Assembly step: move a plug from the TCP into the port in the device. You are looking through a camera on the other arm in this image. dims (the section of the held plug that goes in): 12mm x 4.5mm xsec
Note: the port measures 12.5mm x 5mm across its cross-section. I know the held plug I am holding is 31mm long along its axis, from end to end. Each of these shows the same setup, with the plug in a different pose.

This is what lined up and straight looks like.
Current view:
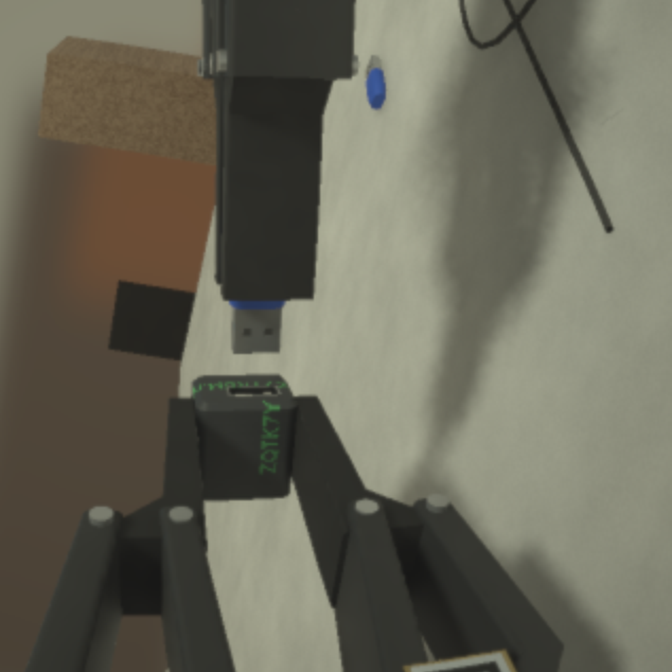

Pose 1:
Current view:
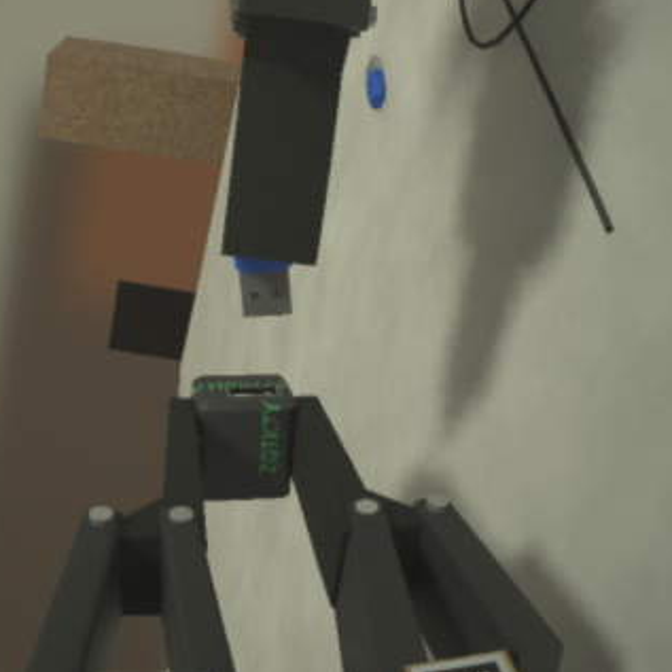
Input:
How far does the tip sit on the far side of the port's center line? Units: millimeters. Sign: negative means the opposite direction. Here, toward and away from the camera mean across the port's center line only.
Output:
-2.3
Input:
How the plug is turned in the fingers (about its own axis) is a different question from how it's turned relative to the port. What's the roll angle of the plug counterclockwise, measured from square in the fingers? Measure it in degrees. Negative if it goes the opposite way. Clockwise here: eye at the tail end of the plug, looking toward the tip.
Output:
-5
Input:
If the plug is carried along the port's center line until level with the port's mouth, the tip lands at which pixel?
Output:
(263,395)
